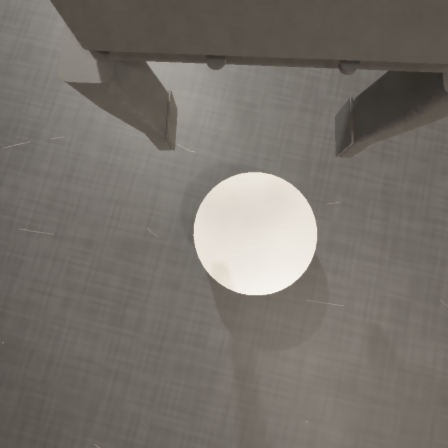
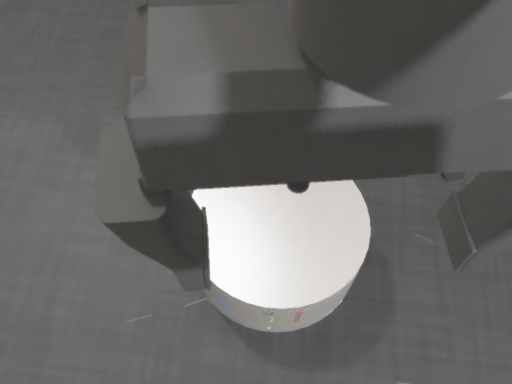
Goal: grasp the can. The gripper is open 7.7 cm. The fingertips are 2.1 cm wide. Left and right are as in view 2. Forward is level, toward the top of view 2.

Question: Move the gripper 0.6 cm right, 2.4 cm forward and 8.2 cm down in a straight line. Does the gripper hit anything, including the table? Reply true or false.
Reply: true
